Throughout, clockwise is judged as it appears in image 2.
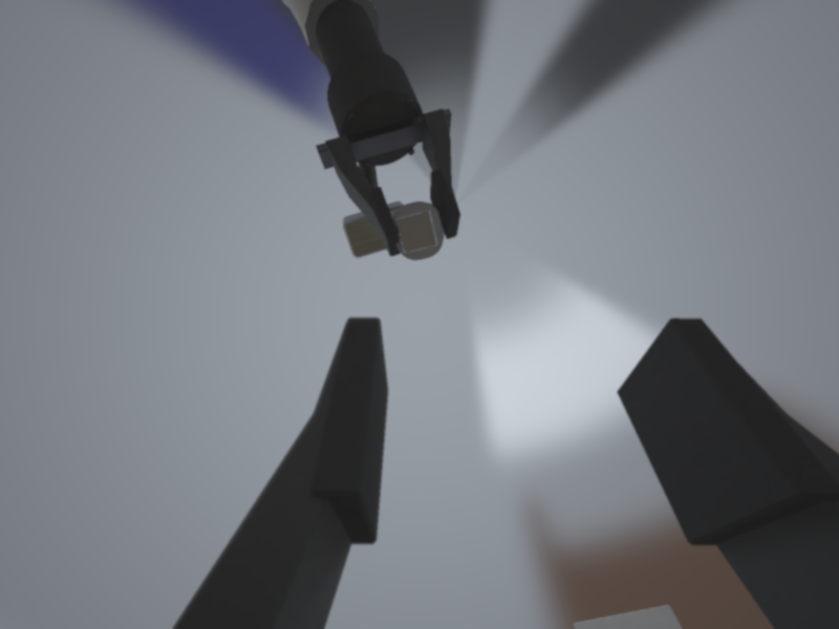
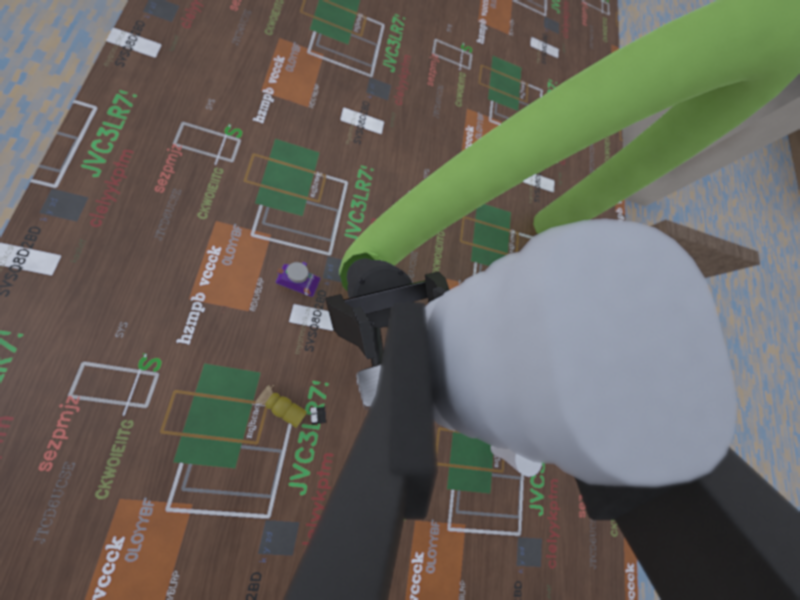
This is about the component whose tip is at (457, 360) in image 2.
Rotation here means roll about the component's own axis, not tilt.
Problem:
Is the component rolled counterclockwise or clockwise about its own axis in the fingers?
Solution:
counterclockwise
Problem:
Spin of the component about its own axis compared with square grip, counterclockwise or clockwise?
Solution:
counterclockwise
